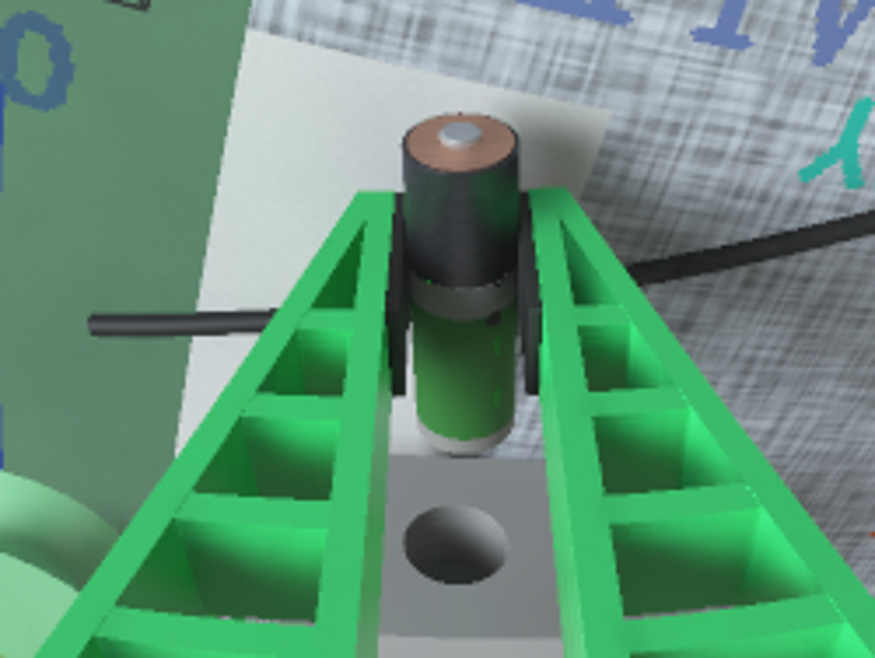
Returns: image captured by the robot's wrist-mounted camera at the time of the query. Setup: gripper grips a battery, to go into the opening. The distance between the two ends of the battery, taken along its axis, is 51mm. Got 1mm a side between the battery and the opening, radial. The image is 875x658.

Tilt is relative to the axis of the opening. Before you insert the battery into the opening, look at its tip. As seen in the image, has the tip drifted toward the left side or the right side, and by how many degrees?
The right side, 5 degrees

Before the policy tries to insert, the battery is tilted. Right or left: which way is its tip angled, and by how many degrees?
Right, 5 degrees

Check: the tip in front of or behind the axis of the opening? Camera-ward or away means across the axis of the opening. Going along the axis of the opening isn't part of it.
behind

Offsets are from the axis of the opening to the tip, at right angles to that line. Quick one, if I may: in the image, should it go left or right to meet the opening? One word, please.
right

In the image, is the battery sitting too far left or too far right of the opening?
Left

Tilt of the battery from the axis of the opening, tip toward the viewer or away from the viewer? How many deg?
0°

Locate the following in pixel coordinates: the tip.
(465, 420)

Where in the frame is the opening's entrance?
(456, 544)

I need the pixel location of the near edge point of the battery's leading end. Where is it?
(461, 455)

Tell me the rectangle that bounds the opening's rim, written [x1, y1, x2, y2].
[403, 505, 508, 584]

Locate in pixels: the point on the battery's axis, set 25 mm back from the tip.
(463, 296)

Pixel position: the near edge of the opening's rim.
(450, 584)

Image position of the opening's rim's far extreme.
(461, 505)

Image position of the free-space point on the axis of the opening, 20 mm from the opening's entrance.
(466, 469)

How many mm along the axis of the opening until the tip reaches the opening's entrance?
23 mm

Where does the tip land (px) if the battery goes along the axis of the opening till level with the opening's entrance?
(454, 509)

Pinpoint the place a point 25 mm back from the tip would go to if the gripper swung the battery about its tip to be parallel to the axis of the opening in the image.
(480, 298)
